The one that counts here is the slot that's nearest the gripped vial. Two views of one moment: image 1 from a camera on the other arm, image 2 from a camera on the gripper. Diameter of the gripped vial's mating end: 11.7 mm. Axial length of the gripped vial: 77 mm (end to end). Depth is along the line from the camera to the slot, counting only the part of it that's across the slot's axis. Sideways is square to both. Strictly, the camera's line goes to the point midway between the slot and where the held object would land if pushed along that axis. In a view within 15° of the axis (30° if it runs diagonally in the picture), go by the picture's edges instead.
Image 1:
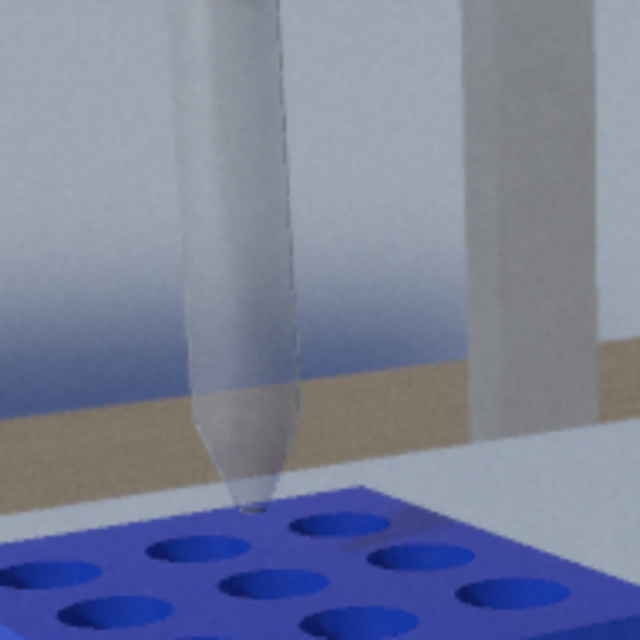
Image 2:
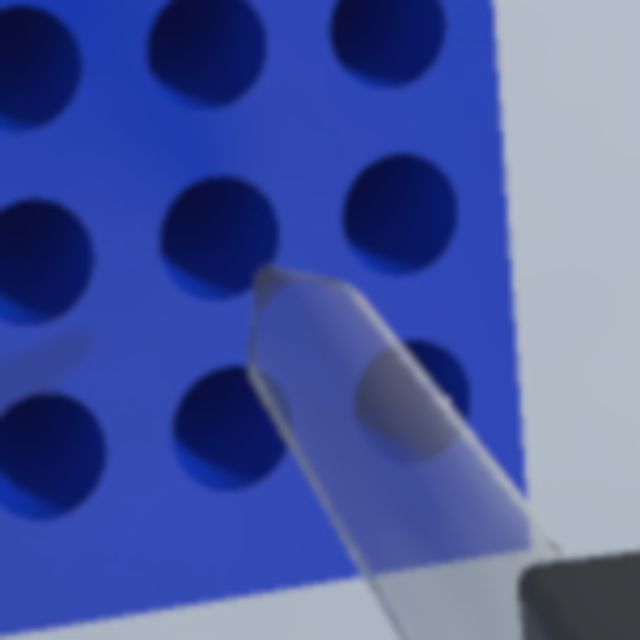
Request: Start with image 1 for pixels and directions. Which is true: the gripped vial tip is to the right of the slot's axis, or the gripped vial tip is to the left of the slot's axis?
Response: Left
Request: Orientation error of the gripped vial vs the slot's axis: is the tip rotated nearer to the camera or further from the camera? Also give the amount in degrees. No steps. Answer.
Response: 1.0 deg further
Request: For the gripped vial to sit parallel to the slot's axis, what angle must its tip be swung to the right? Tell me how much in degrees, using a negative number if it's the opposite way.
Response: -0.8
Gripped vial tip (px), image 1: (253, 511)
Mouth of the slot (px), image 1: (273, 583)
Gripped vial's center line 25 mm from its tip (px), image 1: (239, 283)
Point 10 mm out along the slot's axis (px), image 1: (269, 495)
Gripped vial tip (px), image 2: (269, 281)
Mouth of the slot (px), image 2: (219, 237)
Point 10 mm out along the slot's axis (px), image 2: (252, 293)
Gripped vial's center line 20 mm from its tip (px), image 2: (362, 420)
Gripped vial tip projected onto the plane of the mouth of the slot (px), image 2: (240, 234)
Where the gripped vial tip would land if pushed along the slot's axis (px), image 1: (256, 586)
